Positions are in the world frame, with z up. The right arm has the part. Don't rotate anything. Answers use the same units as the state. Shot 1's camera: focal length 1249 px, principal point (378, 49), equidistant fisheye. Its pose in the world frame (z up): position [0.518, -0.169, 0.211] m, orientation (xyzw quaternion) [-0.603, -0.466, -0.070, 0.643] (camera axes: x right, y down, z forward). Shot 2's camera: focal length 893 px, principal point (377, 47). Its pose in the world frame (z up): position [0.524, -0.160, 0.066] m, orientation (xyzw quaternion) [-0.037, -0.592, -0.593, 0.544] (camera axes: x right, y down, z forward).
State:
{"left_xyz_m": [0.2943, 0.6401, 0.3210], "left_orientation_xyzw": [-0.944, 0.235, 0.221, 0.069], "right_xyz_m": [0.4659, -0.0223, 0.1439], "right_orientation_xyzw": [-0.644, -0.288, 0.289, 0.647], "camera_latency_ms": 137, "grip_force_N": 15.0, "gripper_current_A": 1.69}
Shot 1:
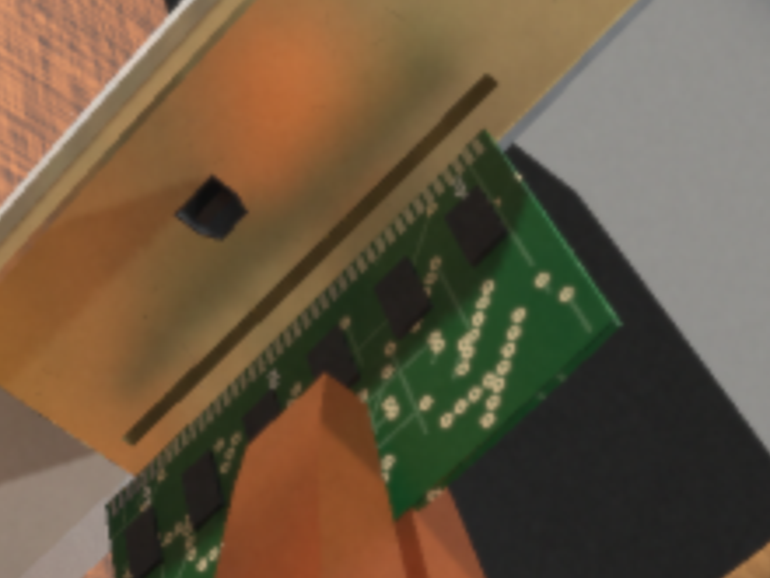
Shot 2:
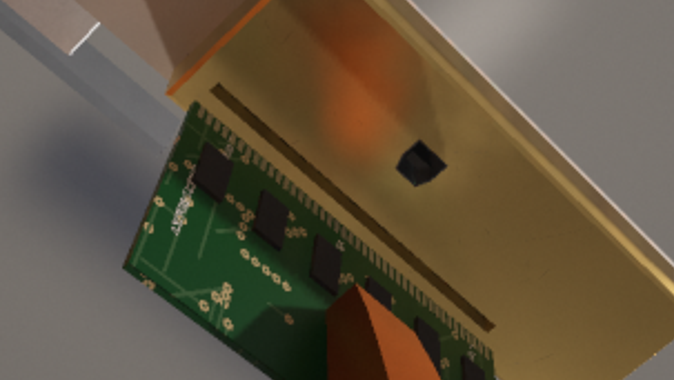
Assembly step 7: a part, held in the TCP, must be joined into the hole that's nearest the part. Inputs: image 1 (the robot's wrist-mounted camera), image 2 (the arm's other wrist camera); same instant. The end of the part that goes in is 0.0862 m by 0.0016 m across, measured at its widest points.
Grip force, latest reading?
15.0 N
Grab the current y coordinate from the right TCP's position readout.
-0.0223
